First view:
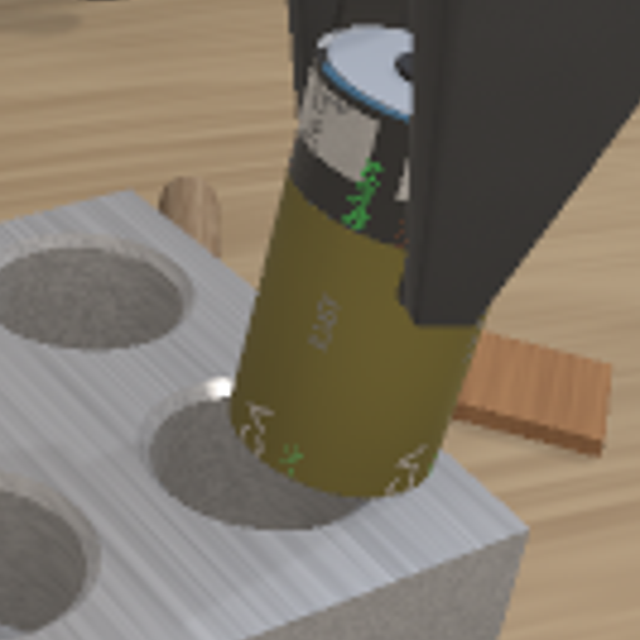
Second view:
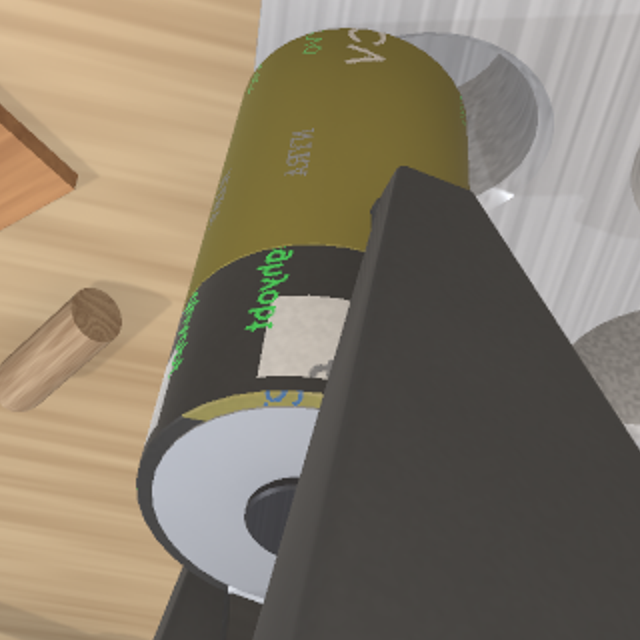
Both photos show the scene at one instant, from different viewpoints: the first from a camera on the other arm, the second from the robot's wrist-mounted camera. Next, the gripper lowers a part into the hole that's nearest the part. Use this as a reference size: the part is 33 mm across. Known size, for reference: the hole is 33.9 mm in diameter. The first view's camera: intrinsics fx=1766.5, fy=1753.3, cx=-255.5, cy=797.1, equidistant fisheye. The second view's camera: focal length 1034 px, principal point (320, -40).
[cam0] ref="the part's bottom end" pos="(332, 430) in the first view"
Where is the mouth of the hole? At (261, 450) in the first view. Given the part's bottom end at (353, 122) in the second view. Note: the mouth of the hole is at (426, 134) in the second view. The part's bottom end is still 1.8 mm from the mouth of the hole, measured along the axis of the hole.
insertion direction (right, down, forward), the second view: [0.01, -0.53, 0.85]
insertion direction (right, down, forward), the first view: [0.08, 0.66, 0.75]

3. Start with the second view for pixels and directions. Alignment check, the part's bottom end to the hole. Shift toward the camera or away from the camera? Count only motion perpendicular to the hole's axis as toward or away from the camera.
away

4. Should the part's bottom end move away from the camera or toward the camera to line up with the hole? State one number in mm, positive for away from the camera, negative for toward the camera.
5
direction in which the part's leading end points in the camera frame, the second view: [0.10, -0.47, 0.88]
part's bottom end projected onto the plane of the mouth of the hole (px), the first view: (330, 440)
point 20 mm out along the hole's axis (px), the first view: (276, 342)
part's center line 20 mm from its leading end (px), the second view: (341, 216)

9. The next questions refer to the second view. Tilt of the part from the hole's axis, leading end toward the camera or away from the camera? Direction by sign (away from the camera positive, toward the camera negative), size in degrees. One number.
4.4

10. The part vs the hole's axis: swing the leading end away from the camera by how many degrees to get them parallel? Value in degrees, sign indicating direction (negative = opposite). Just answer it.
-4.4

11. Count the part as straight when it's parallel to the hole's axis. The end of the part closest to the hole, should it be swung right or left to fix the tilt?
It should be swung left.

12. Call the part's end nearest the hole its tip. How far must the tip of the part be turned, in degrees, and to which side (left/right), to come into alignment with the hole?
4.9 degrees, left
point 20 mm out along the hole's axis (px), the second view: (438, 236)
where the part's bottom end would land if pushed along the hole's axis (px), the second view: (352, 114)
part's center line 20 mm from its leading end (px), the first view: (364, 324)
